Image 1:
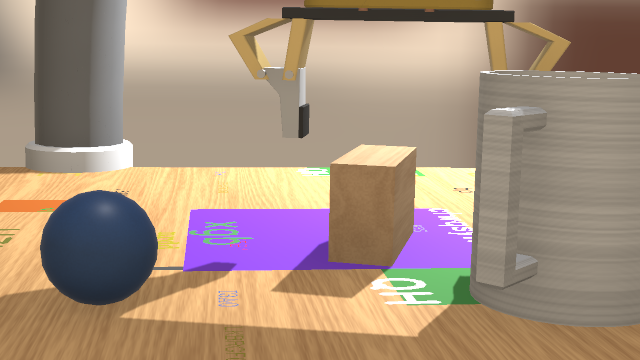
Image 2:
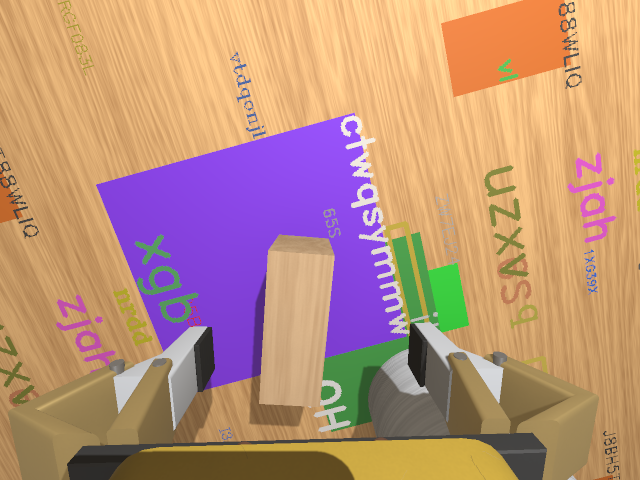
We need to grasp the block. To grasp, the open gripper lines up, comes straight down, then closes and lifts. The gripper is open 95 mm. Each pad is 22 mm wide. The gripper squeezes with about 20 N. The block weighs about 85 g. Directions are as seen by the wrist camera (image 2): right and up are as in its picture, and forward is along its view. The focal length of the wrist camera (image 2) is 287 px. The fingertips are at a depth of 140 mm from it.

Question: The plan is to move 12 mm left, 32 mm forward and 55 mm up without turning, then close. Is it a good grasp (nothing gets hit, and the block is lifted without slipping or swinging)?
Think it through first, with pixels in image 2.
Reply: Open fingertips: [212, 234] and [371, 233]
Their height above the table: 19 mm
Way in: clear.
The fingers overlap it by 32 mm from their tips.
Width at the pads: 32 mm
Once gripped, the pads press on it head-on.
Weight: about 85 g
Center of mass: [297, 312], 41 mm horizontally from the middle of where it's gripped
The pads can hold that.
Answer: Yes
